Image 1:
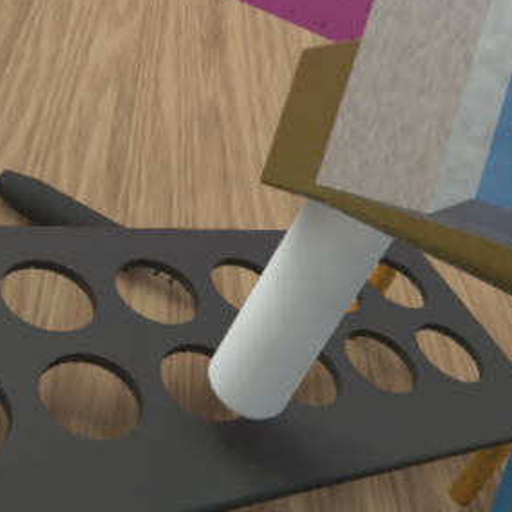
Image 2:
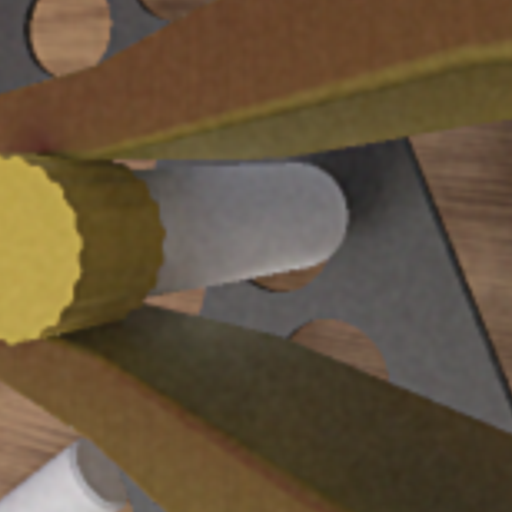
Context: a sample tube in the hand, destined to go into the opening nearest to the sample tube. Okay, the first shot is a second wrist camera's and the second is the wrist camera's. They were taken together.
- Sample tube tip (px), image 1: [245, 387]
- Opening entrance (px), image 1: [206, 380]
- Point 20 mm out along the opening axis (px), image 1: [263, 285]
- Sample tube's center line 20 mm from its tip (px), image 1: [307, 288]
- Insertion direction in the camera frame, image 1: [-0.46, 0.81, 0.35]
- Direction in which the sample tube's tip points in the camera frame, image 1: [-0.46, 0.81, 0.35]
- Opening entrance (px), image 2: [276, 234]
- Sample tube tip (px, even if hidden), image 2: [300, 214]
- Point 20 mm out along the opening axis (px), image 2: [202, 244]
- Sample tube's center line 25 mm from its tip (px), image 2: [204, 225]
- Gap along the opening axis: 6.0 mm
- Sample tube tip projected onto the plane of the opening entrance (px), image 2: [320, 212]
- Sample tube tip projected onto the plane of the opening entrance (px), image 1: [228, 415]

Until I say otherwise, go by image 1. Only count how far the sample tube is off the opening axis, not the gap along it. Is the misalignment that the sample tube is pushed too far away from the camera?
No

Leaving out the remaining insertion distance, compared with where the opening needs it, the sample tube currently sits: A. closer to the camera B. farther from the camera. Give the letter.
A

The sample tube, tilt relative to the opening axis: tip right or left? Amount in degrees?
0°
